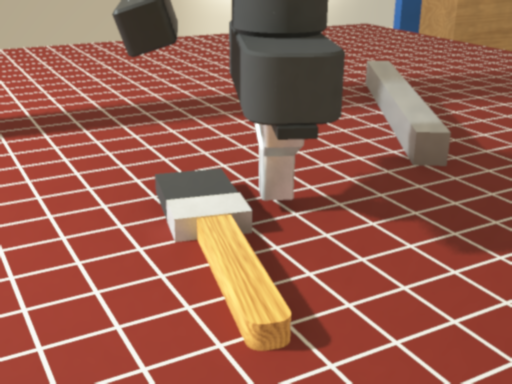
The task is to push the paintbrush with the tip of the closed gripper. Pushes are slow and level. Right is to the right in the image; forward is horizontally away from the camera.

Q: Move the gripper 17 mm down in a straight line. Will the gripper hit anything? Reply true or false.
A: true
